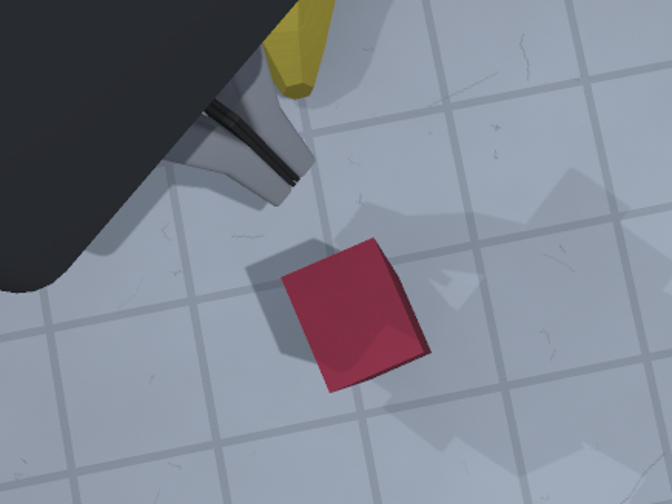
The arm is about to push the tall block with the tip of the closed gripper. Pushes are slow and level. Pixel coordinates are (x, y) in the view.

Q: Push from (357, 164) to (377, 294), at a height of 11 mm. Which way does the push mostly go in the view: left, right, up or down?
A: down

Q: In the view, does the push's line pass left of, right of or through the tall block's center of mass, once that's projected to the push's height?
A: Through it

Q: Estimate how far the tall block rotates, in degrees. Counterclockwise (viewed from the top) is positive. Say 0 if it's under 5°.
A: 0
